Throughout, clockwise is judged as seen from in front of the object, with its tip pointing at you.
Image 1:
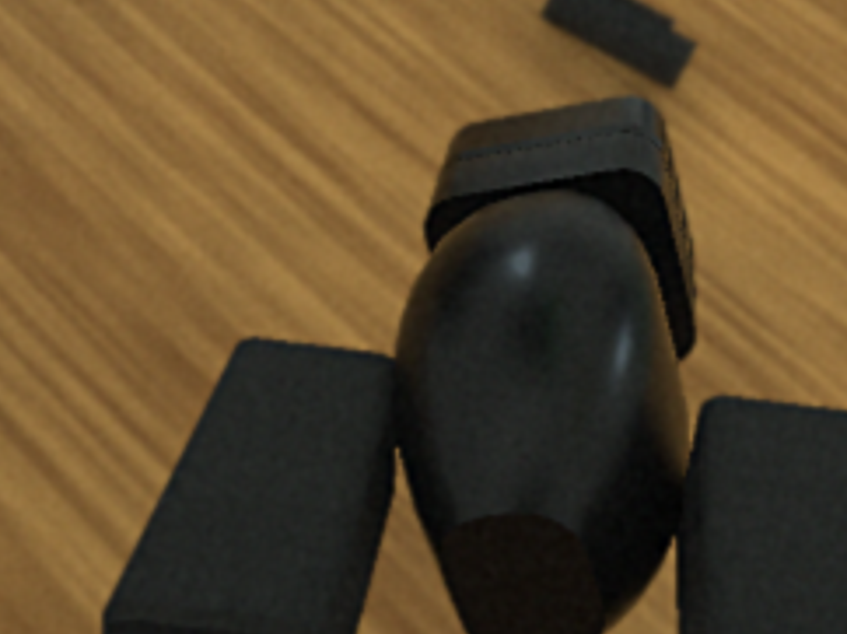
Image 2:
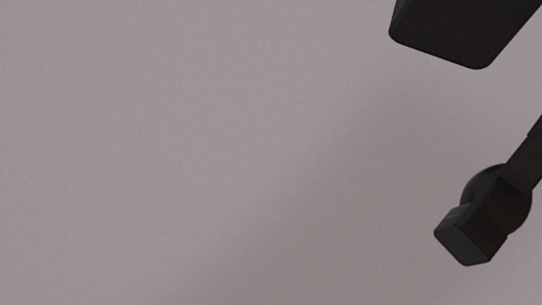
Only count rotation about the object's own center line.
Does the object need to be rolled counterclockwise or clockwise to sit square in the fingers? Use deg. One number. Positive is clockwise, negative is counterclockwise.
-20

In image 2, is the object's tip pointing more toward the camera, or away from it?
toward

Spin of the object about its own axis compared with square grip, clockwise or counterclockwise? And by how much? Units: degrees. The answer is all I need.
clockwise, 20°
